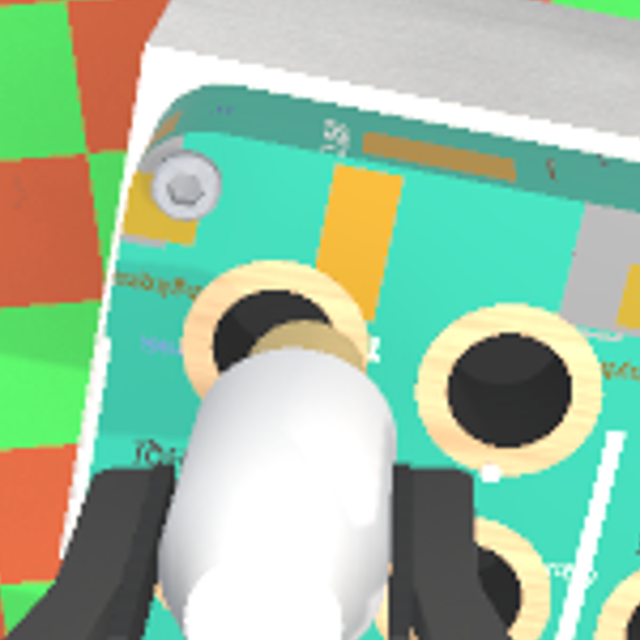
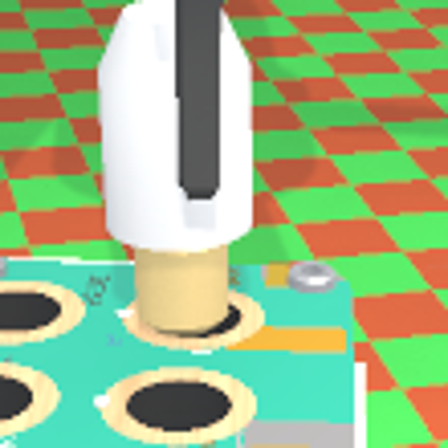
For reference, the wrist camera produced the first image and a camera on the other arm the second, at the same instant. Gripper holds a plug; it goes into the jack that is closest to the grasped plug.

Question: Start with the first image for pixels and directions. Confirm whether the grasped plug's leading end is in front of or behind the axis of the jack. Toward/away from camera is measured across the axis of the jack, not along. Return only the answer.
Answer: Behind
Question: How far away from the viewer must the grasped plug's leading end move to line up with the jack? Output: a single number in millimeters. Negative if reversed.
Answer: -1
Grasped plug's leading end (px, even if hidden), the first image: [307, 368]
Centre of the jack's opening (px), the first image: [275, 347]
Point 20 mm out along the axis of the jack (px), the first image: [257, 447]
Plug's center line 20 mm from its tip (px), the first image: [289, 475]
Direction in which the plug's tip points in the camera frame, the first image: [0.02, -0.27, 0.96]
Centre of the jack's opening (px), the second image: [193, 316]
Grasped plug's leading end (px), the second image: [183, 322]
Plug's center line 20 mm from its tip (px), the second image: [178, 177]
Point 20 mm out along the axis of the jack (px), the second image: [193, 174]
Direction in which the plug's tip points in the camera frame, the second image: [0.00, 0.91, 0.41]
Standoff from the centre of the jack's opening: 1 mm
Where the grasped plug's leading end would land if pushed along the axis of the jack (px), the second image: [183, 328]
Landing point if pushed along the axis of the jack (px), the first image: [308, 364]
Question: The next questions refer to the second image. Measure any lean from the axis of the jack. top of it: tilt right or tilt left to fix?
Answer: right
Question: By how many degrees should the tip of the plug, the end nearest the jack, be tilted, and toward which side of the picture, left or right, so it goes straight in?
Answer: 2° to the left
